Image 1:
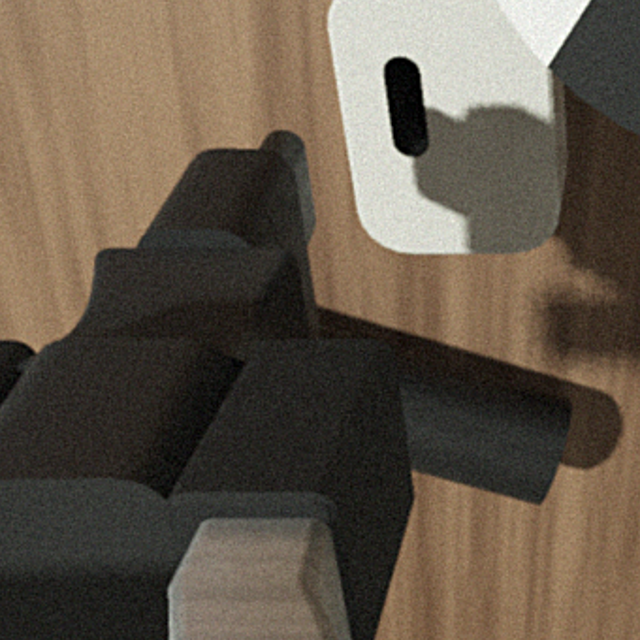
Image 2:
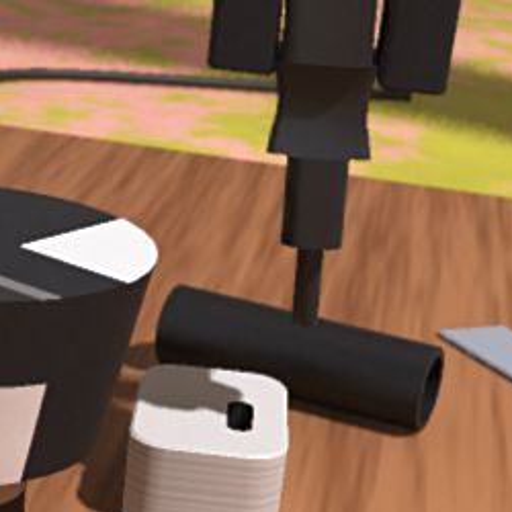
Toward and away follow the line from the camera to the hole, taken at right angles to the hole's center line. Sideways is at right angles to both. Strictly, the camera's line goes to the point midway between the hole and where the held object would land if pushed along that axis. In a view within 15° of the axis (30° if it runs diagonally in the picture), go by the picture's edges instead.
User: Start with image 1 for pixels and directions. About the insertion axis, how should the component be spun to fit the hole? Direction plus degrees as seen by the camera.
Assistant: CCW 2°
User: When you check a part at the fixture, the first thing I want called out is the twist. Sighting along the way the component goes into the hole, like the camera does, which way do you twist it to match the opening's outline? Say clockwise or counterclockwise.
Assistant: counterclockwise
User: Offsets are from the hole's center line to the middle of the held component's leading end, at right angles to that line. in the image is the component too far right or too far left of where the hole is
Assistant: too far left
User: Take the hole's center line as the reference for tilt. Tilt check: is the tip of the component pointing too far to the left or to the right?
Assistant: left
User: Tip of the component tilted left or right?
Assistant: Left
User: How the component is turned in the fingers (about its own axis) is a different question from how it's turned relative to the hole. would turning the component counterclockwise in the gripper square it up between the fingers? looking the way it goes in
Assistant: yes
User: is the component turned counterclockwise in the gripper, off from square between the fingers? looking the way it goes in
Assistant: no
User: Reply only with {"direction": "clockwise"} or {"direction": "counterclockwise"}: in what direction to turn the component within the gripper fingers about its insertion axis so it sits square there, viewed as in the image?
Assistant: {"direction": "counterclockwise"}
